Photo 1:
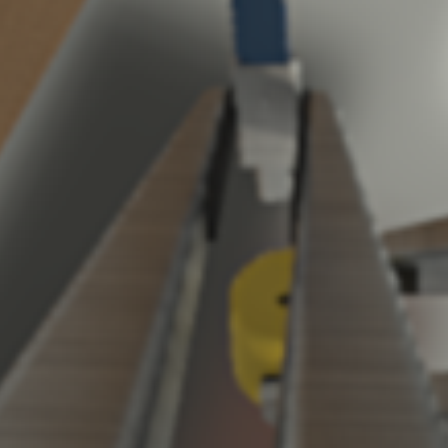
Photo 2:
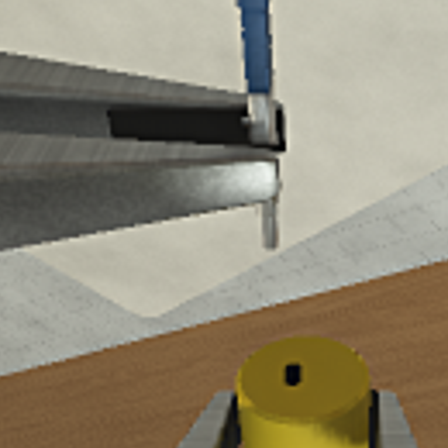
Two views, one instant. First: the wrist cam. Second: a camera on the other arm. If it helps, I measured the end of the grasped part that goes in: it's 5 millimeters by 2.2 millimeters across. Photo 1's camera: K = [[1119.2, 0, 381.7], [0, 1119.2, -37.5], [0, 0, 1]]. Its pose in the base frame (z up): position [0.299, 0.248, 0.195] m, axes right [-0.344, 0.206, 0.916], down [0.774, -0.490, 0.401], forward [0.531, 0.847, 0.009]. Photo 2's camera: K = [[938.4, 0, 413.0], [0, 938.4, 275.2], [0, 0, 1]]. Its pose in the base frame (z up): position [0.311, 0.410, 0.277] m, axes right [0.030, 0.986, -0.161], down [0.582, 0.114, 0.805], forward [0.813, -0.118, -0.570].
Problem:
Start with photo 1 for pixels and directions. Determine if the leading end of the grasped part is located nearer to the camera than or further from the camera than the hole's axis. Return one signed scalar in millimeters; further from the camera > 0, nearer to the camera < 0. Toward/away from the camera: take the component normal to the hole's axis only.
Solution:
-2
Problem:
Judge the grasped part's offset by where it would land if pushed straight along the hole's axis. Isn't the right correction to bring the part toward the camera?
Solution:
No
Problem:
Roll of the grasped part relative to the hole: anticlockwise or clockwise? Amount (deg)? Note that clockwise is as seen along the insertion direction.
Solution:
Unclear from this view: probably between 16.0° clockwise and 16.0° anticlockwise. I'd look again from closer, or from another side.
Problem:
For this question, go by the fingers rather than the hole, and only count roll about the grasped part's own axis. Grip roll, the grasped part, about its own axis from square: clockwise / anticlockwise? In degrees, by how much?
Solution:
Hard to tell from this view: somewhere between 22.0° clockwise and 9.0° anticlockwise. A closer look or another angle would help.
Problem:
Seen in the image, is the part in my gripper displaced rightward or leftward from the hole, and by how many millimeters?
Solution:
Leftward, 2 mm
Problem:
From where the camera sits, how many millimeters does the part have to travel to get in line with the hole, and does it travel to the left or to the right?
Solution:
2 mm, to the right
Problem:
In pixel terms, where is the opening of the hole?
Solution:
(294, 300)
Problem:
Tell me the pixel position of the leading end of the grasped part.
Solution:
(275, 195)
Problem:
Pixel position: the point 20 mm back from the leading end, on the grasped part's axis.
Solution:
(266, 89)
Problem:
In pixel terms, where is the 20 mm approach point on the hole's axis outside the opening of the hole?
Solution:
(291, 208)
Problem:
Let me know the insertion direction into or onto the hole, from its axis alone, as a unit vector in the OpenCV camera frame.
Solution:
[-0.02, 0.86, 0.50]
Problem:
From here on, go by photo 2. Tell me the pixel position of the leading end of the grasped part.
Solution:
(271, 242)
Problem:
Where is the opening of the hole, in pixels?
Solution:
(293, 374)
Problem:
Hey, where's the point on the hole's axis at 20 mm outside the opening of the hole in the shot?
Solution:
(286, 274)
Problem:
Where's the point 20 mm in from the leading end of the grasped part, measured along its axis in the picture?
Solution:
(262, 118)
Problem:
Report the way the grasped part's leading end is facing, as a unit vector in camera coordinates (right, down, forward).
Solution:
[-0.02, 0.84, 0.54]
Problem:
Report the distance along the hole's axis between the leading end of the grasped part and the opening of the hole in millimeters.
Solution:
25 mm
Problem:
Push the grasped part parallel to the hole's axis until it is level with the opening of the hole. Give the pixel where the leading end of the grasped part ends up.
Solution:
(280, 366)
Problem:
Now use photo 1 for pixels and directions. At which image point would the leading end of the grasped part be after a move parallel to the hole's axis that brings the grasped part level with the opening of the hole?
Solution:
(280, 310)
